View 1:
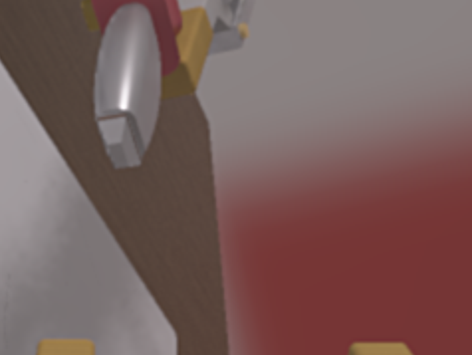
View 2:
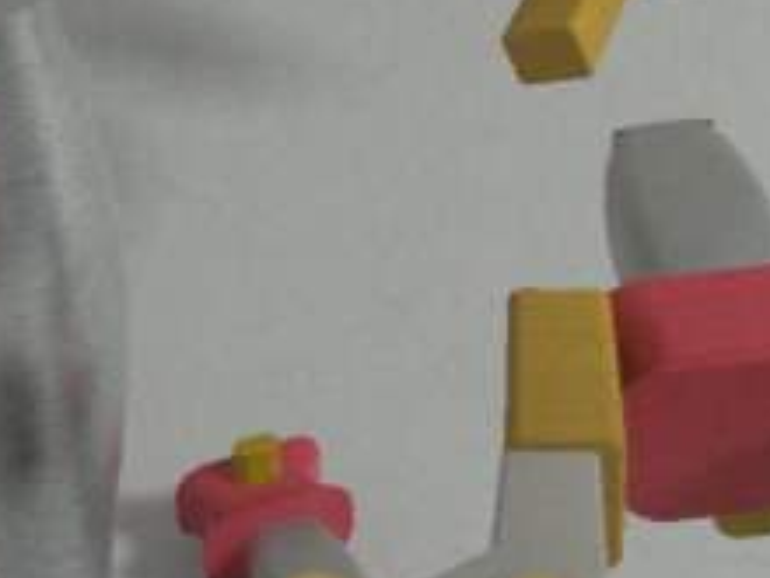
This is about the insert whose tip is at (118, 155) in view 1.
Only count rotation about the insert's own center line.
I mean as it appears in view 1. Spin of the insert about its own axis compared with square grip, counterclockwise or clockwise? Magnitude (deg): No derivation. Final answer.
5.7° clockwise

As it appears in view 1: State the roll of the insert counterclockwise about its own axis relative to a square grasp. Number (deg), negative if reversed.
-5.7

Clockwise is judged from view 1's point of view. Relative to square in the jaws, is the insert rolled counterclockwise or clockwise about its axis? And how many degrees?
5.7° clockwise
